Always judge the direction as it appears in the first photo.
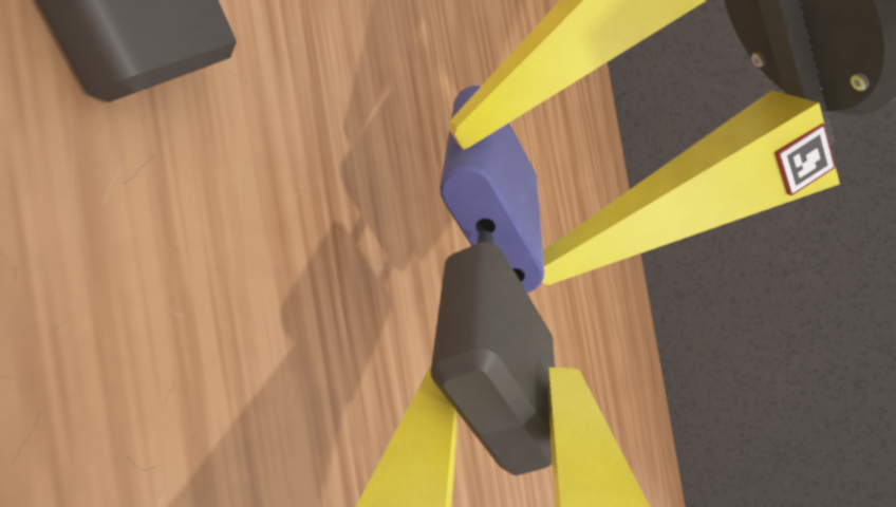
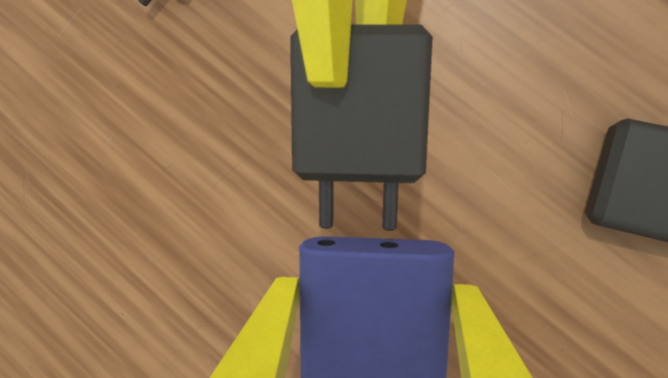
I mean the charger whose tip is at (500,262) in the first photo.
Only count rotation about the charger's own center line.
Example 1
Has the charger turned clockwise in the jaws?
No
